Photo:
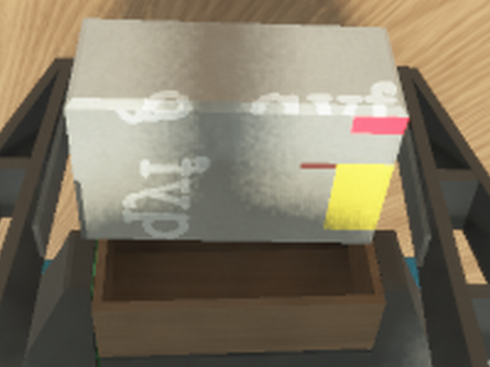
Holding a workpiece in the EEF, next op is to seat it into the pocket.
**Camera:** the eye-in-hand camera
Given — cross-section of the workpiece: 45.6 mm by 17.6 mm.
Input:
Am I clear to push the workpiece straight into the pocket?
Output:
No. Move the workpiece 2.2 mm to the right and 0.7 mm nearer to the camera. Then guide it straight in.
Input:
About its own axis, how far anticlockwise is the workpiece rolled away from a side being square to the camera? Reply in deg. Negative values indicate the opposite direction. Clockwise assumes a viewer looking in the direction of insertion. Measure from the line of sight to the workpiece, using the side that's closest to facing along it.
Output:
4
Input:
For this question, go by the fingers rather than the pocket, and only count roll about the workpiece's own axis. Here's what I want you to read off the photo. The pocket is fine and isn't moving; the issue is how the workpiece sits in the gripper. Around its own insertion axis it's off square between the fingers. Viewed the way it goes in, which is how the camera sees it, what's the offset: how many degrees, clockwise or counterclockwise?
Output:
2 degrees counterclockwise
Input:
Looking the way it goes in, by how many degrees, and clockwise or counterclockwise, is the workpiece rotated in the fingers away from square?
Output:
It's rotated 2° counterclockwise away from square.
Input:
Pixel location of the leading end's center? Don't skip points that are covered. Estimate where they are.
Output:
[226, 197]
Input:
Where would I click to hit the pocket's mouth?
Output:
[237, 250]
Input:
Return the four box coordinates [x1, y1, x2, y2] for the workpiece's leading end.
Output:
[88, 156, 362, 241]
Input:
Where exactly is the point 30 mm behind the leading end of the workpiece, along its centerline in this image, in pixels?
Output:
[236, 71]
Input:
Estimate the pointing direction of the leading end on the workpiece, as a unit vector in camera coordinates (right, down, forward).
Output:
[-0.05, 0.77, 0.64]
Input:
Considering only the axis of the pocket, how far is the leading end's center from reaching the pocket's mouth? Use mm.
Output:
14.4 mm
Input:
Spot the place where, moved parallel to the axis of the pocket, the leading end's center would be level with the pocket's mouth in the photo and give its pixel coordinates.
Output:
[224, 245]
